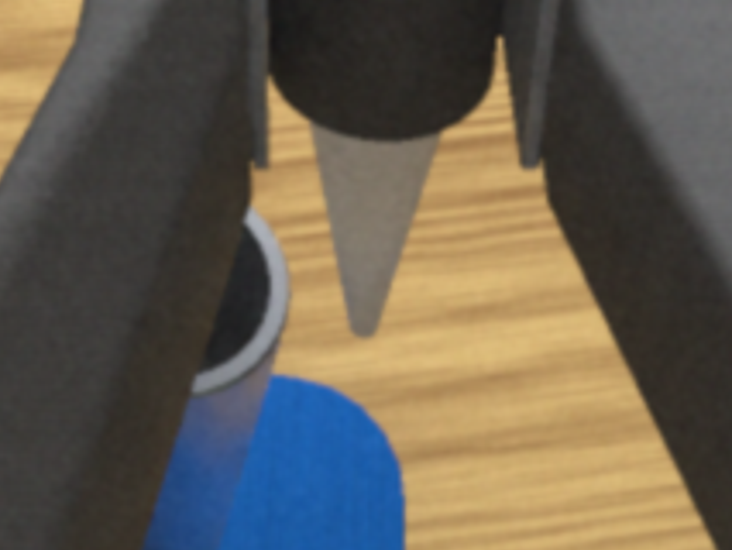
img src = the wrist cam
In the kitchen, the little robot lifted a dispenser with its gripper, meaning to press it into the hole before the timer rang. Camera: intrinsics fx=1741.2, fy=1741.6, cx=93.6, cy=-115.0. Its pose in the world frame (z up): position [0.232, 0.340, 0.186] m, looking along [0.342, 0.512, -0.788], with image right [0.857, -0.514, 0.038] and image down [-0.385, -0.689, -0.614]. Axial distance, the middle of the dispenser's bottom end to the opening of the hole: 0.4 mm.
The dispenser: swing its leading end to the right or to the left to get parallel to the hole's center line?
left
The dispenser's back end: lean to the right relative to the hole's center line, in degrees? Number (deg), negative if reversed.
-9.1
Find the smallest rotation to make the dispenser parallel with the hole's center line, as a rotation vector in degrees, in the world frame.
[13, -1, 0]
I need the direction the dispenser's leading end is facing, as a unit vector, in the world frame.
[-0.02, -0.23, -0.97]
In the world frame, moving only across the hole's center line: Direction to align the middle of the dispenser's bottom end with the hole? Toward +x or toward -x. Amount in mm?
11.0 mm -x
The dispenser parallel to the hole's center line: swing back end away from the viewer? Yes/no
no
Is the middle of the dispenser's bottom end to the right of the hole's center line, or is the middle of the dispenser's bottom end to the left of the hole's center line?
right
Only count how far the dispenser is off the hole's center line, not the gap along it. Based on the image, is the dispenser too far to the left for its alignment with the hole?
No
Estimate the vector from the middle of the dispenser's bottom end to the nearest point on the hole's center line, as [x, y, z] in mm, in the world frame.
[-11.0, 11.2, 0.0]
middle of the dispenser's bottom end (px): [363, 326]
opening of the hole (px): [168, 279]
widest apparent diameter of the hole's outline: 206 px
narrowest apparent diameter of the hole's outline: 188 px
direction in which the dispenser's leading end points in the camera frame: [0.06, 0.76, 0.64]
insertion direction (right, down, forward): [-0.04, 0.61, 0.79]
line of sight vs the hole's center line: 25.6°
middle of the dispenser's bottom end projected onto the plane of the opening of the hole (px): [362, 328]
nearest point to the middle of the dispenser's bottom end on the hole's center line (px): [169, 276]
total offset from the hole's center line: 15.6 mm
